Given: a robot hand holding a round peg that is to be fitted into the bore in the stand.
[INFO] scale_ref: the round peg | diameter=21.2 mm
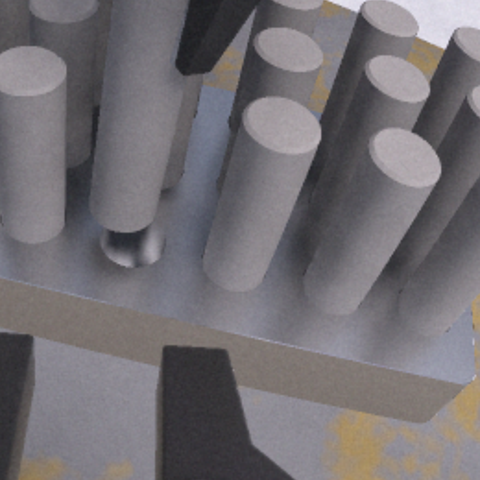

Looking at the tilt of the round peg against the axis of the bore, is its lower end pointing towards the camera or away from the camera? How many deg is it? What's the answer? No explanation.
1° towards
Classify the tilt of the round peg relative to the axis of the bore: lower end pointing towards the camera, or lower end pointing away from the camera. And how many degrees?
1° towards
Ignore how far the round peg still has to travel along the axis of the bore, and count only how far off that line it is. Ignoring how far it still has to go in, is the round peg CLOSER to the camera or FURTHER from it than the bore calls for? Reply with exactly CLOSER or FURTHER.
FURTHER
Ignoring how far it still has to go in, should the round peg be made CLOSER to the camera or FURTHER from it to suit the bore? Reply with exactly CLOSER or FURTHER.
CLOSER
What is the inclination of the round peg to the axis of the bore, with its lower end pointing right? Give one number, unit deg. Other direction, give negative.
-2
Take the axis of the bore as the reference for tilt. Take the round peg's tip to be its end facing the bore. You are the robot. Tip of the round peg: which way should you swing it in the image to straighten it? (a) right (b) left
a
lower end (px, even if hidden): [122, 208]
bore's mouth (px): [133, 239]
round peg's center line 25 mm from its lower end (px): [131, 153]
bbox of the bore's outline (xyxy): [100, 214, 165, 267]
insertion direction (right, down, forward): [-0.05, 0.58, 0.82]
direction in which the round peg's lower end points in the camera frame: [-0.09, 0.58, 0.81]
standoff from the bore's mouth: 11.8 mm
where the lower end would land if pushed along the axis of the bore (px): [119, 231]
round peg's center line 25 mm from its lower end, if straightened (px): [128, 153]
